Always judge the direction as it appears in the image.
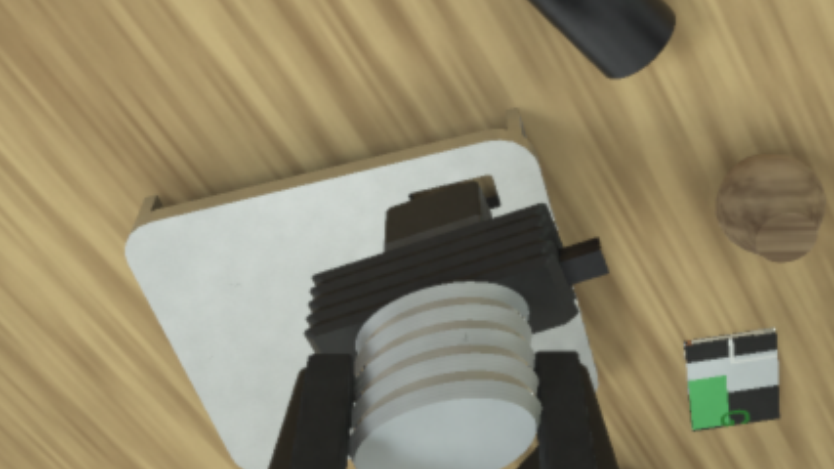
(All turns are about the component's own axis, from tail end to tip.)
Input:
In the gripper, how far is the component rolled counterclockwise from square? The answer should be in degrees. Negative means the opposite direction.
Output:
20.3
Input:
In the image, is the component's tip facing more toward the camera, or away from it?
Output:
away
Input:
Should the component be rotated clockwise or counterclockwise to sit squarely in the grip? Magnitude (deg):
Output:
clockwise, 20.3°
